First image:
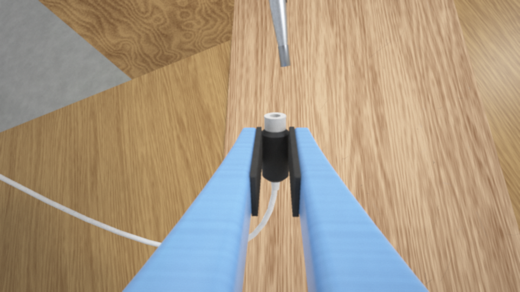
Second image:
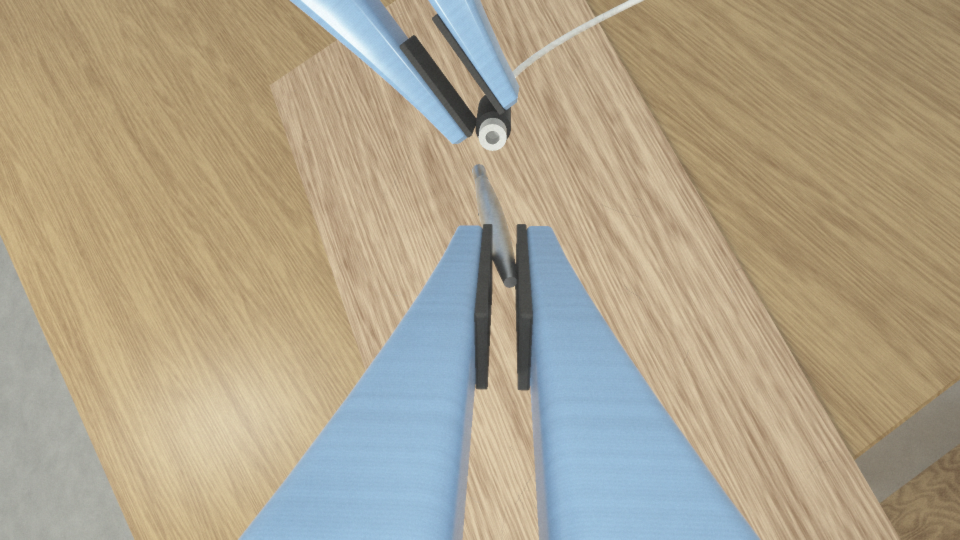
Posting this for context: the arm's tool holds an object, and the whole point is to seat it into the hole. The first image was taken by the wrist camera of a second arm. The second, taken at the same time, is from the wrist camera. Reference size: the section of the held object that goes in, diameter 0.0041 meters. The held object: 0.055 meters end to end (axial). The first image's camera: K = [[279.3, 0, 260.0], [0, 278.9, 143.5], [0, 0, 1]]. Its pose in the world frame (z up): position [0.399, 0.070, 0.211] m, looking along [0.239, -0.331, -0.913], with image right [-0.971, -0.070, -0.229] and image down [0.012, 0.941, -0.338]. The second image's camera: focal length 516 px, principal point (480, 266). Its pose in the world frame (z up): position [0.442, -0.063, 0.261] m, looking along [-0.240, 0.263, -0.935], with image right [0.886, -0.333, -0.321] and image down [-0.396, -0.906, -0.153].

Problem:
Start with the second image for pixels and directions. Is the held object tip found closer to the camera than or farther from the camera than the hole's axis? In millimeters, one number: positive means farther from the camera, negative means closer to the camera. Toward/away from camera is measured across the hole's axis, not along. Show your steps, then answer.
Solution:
The second image: tip at (478, 170), hole at (492, 137)
The first image: tip at (285, 66), hole at (275, 115)
Let g be the gap along the axis, d the offset away from the second image's camera, and s the offset to the right in the second image
s ≈ -3.5 mm
In the second image it looks 9.8 mm out along the axis: 0.38 g + 0.92 d + 0.02 s = 9.8
In the first image it looks 19.1 mm out along the axis: 0.95 g + 0.22 d + 0.2 s = 19.1
Solving: g = 20.3 mm, d = 2.3 mm
Answer: 2.3
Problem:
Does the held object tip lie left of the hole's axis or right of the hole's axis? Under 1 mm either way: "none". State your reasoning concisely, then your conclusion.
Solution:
Tip at (478, 170), hole at (492, 137)
Gap along the axis ≈ 20.2 mm
Pushed straight in, it lands at (481, 143)
Its miss has a component of 10.6 px left
Scale that way ≈ 3.0 px/mm
Offset = 10.6 / 3.0 = 3.5 mm
Answer: Left
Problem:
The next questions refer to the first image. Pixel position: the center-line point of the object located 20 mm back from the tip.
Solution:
(278, 11)
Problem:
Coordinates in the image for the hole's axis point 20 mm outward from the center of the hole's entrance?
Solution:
(274, 66)
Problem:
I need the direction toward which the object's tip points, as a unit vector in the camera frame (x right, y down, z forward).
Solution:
[0.16, 0.95, 0.28]
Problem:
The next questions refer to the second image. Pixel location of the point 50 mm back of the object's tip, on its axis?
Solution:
(506, 267)
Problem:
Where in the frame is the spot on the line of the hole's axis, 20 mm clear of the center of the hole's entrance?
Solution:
(490, 163)
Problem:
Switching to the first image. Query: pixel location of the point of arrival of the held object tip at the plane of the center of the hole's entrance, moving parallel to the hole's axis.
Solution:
(285, 115)
